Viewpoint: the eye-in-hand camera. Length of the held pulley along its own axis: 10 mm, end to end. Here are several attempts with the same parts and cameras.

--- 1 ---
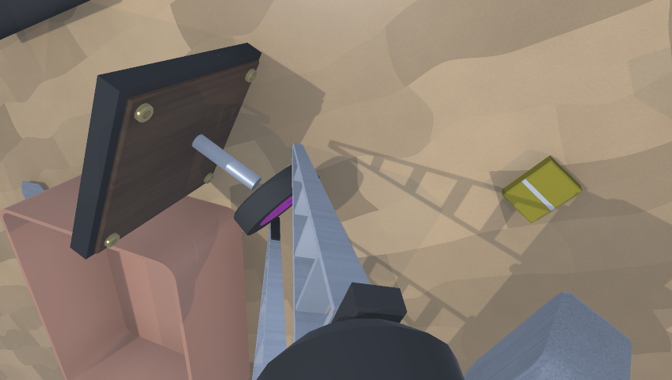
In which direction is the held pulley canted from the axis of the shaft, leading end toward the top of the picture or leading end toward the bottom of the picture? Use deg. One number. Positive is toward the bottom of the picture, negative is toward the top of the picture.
-14.2
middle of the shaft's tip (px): x=256, y=184

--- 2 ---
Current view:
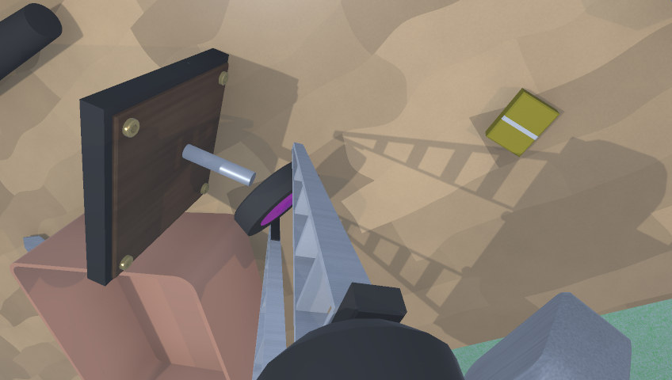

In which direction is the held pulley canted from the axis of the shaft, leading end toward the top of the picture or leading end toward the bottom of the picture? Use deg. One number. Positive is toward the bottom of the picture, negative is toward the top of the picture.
-25.1
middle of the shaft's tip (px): x=252, y=179

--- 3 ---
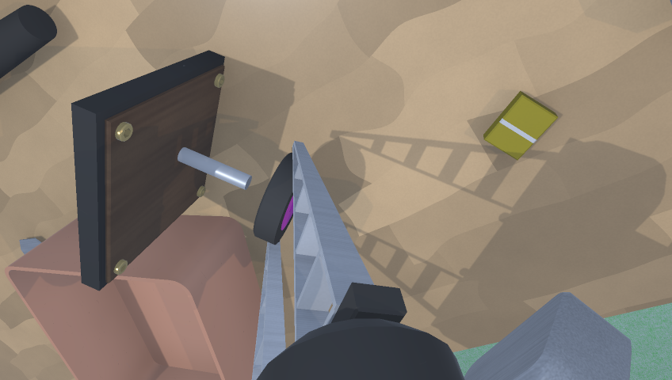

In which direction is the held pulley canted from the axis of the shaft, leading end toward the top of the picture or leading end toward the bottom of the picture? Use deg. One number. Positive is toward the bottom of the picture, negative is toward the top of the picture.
0.0
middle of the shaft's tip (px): x=248, y=182

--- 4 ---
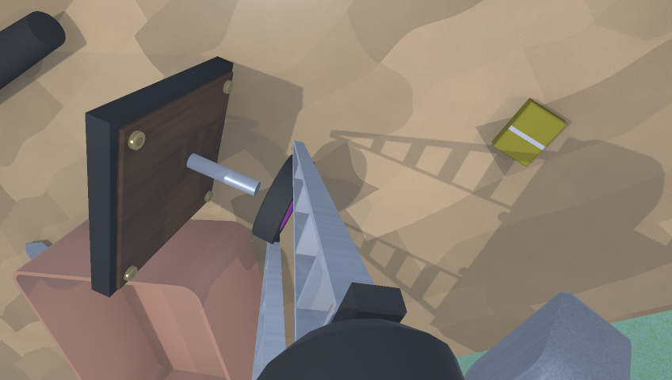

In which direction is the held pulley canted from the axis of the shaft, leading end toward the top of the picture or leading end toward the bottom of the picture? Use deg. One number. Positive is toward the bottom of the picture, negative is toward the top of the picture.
-3.5
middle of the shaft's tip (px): x=257, y=189

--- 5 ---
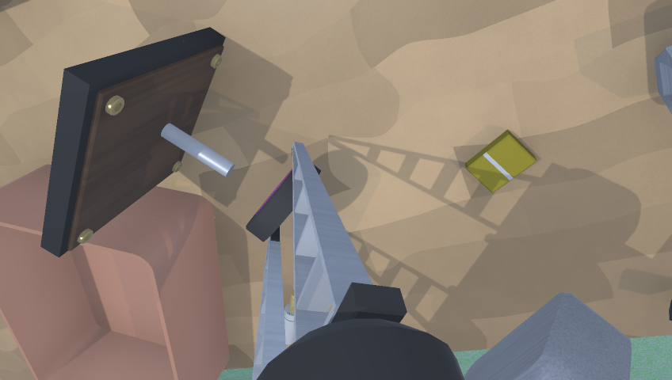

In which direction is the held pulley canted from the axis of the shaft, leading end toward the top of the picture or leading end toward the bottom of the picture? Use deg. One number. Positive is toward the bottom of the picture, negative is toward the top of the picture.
-6.3
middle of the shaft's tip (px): x=230, y=170

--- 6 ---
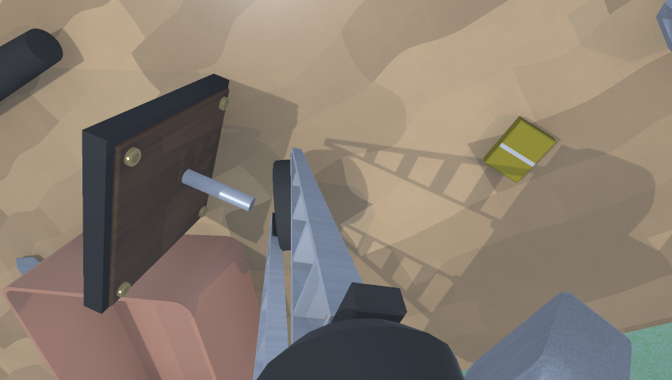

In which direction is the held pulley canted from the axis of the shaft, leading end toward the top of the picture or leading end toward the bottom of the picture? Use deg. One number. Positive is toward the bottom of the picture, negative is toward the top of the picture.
28.3
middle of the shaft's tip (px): x=252, y=204

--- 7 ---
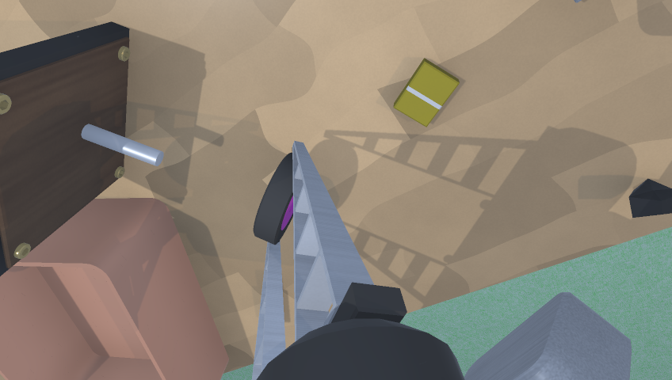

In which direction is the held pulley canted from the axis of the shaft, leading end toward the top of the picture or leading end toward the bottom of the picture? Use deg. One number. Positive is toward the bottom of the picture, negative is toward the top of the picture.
-2.7
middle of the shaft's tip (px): x=159, y=158

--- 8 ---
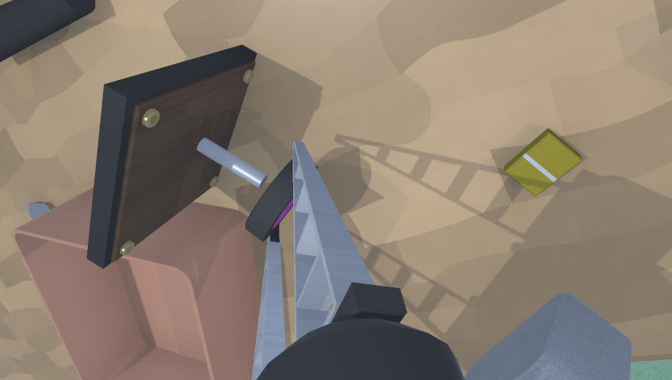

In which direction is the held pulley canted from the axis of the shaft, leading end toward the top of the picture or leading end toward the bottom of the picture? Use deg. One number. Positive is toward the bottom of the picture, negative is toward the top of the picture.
-4.7
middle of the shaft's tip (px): x=263, y=181
